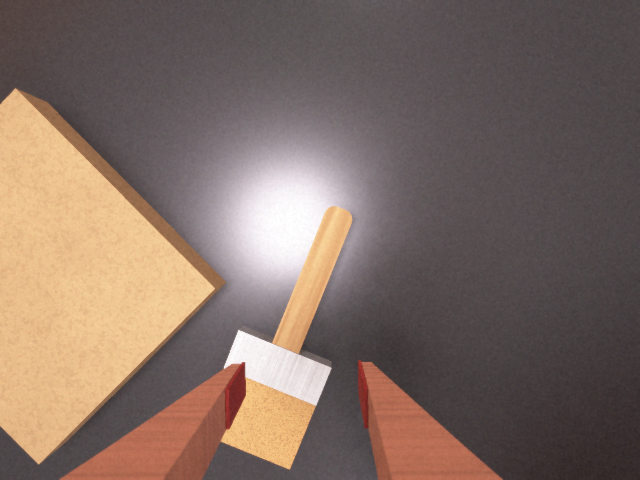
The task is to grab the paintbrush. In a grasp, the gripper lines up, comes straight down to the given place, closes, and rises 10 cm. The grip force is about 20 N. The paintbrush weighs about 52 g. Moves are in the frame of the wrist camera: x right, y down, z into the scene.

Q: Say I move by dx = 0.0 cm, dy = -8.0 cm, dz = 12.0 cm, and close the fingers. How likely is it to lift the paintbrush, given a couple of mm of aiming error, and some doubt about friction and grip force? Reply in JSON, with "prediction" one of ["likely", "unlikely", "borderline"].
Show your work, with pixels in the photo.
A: Open fingertips: (279, 190) and (340, 189)
Their height above the table: 0.7 cm
Way in: clear.
Between the pads: nothing. They close 0.5 cm to the side of it.
Answer: {"prediction": "unlikely"}

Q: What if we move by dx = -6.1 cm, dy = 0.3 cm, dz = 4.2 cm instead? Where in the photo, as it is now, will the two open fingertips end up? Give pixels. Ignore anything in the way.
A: (126, 354) and (212, 353)

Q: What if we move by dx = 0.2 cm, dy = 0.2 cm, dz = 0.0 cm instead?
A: (251, 384) and (364, 383)
